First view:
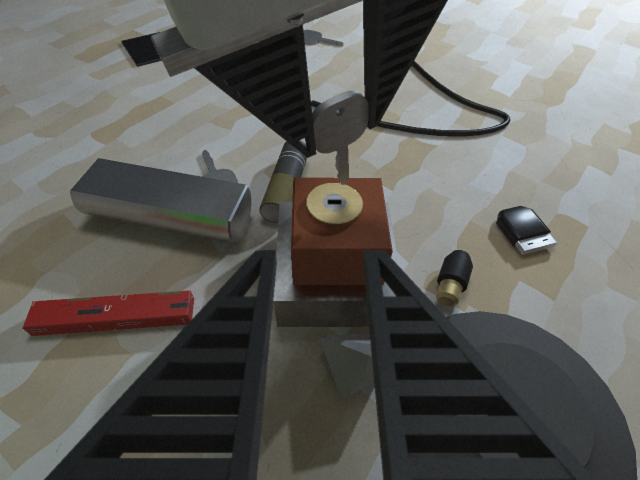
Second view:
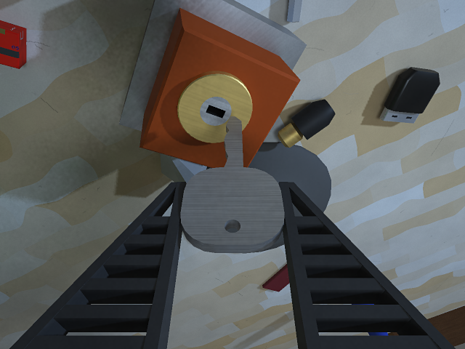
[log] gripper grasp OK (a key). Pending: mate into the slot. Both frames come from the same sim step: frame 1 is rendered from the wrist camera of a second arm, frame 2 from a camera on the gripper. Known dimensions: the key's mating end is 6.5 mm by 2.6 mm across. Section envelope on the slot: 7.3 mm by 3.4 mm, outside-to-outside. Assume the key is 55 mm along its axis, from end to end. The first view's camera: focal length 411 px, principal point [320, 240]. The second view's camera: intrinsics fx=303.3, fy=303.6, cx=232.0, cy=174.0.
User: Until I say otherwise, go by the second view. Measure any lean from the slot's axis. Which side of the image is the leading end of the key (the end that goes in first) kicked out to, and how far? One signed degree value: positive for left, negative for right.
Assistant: -10°
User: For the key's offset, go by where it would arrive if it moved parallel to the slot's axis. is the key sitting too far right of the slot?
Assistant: yes
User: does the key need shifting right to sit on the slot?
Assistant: no
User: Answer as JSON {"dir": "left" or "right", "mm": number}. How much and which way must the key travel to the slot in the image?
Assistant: {"dir": "left", "mm": 5}
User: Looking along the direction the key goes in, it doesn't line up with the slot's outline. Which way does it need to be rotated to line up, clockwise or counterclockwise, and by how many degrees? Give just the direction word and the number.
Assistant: clockwise 26
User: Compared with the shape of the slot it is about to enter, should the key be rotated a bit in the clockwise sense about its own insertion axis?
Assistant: Yes
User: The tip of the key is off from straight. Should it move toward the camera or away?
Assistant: away
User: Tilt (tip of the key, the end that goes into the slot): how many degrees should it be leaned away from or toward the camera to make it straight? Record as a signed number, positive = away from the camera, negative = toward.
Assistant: 3°
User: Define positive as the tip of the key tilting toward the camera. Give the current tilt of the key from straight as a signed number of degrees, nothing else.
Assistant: 3
